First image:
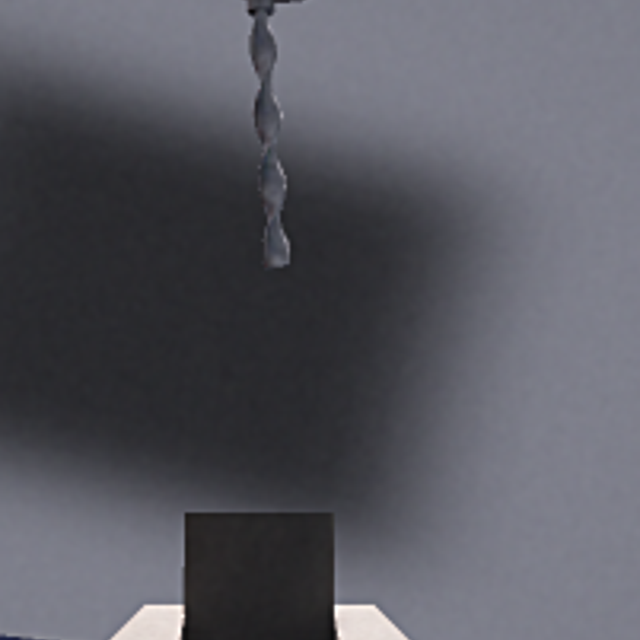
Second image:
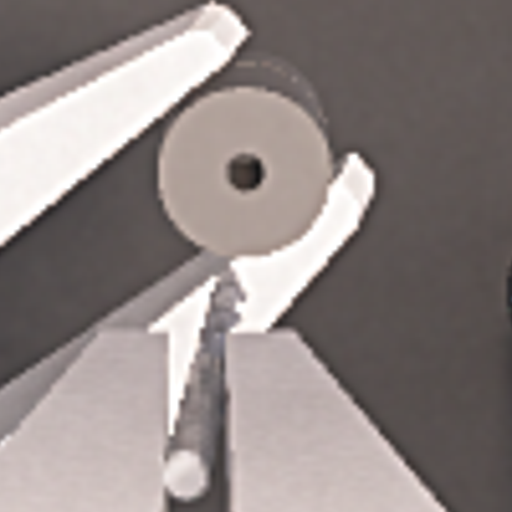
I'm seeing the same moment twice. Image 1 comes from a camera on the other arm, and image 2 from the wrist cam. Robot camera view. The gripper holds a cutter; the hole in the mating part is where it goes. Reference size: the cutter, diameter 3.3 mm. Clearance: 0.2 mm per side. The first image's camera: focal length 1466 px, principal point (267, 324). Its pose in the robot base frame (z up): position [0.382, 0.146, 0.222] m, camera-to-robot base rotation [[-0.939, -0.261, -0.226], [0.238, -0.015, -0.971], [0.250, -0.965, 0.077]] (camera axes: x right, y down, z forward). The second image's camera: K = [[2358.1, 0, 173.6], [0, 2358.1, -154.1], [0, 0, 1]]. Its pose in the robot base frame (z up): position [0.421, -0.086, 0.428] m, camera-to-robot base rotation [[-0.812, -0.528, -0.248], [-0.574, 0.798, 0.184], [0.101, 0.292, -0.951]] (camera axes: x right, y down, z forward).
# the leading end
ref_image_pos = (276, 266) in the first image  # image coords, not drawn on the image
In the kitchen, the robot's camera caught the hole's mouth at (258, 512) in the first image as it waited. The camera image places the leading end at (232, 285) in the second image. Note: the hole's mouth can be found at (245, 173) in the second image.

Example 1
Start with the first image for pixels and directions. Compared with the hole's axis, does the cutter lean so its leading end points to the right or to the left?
Right

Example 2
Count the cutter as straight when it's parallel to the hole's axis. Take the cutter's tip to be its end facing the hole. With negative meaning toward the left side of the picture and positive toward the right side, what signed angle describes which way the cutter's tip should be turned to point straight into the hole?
-3°

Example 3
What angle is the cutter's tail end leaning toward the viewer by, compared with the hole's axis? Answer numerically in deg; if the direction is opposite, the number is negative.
+1

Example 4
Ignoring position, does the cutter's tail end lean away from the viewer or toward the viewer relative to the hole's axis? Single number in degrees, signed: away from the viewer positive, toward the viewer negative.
-1

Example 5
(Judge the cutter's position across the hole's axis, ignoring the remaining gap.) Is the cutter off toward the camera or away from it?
toward

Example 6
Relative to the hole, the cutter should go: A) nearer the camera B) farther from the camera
B
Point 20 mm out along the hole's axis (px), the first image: (258, 342)
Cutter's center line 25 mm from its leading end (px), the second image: (214, 358)
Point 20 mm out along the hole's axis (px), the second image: (244, 219)
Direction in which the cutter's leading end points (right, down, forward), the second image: [0.08, -0.04, 1.00]
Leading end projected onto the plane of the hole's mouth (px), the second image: (234, 211)
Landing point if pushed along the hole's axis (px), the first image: (278, 512)

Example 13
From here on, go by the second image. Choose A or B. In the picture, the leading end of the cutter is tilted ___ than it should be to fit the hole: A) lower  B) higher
A

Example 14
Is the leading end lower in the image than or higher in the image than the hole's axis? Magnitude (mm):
3.8 mm lower
